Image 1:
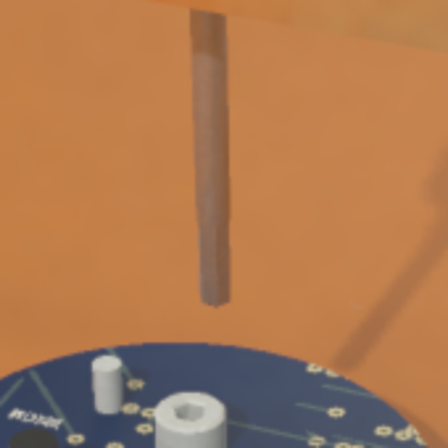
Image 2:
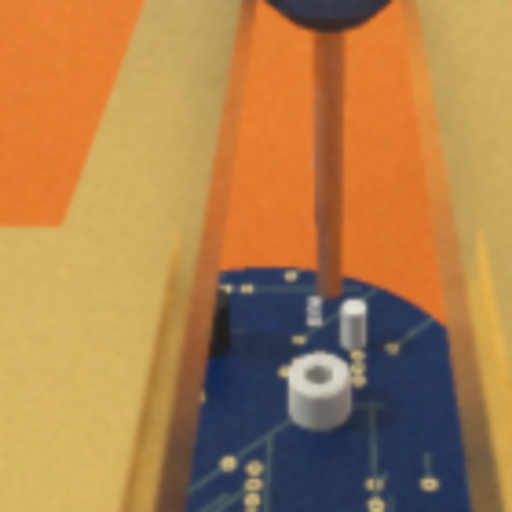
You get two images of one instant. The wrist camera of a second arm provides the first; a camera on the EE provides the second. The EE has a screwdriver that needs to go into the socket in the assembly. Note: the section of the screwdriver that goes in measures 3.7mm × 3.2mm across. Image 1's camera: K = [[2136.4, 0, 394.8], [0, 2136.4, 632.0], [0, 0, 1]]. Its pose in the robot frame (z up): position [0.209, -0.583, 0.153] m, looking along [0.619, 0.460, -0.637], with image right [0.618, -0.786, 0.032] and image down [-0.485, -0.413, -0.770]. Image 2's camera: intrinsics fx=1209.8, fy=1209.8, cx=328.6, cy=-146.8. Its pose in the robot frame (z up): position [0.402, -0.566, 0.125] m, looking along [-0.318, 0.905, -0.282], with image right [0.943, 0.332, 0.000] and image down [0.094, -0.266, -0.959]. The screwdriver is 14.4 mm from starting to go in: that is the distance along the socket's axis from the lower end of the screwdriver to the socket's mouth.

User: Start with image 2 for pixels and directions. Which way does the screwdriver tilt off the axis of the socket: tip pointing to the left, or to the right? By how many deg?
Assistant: 0°
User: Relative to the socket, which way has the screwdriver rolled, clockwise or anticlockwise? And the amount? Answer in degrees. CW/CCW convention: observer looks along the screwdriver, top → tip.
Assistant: Unclear from this view: somewhere between 11° clockwise and 18° anticlockwise. I'd look again from closer, or from another side.
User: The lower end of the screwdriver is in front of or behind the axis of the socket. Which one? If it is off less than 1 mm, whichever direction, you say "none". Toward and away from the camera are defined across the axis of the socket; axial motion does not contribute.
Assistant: in front
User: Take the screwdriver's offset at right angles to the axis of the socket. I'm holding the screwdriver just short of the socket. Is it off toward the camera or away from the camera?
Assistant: It's off toward the camera.
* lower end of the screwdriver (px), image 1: (215, 299)
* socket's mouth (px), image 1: (190, 410)
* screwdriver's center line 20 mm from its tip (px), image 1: (211, 131)
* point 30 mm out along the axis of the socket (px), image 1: (181, 171)
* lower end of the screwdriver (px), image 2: (329, 291)
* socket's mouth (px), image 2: (319, 372)
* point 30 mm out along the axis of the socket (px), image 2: (318, 167)
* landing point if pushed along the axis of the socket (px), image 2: (329, 388)
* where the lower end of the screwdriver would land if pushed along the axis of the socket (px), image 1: (218, 409)
